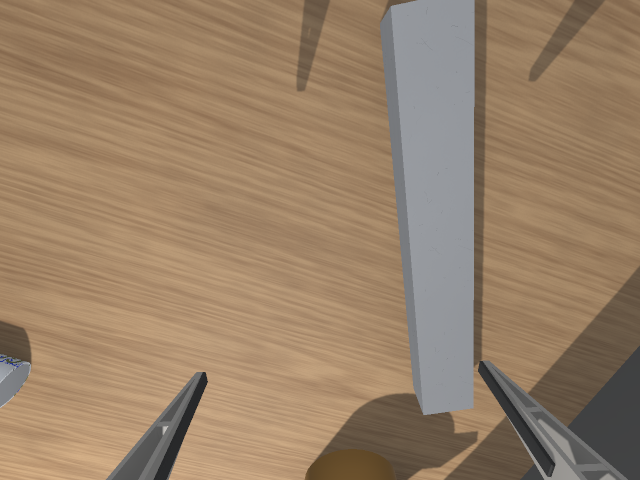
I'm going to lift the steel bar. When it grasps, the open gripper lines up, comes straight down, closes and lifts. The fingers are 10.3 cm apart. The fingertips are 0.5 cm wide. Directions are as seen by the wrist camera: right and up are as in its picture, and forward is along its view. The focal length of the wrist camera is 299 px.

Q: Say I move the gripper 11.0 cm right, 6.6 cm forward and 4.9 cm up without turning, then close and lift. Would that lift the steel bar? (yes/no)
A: no

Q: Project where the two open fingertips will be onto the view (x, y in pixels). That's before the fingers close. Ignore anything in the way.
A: [431, 245] and [602, 238]

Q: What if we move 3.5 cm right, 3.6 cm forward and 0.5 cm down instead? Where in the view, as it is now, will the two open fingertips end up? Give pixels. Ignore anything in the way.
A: [304, 354] and [510, 345]

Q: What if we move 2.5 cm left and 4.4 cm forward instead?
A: [191, 338] and [386, 331]
